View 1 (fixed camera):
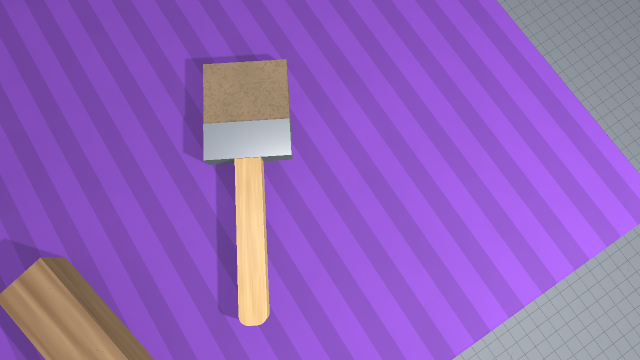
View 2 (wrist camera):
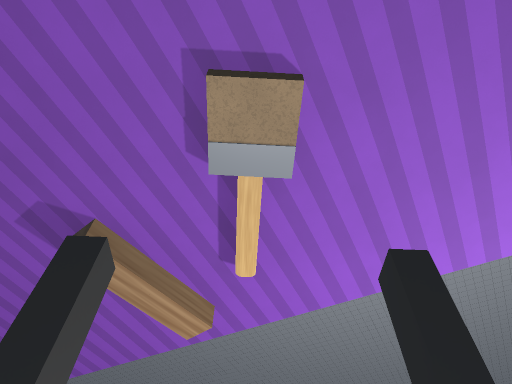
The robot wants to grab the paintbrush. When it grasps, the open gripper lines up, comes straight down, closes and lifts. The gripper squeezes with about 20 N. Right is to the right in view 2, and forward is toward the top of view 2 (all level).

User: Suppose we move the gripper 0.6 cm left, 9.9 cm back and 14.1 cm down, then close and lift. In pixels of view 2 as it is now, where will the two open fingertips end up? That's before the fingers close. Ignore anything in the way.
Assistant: (193, 211) and (301, 216)

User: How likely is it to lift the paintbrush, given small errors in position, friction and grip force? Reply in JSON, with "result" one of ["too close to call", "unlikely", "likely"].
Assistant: {"result": "too close to call"}
